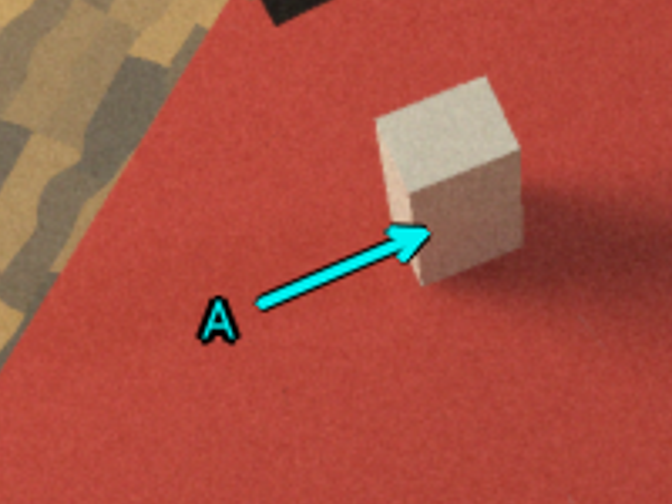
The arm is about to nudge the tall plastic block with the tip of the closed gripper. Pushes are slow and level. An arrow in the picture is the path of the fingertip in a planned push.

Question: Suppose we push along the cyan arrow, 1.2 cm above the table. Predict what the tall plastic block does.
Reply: It slides along with almost no turn.
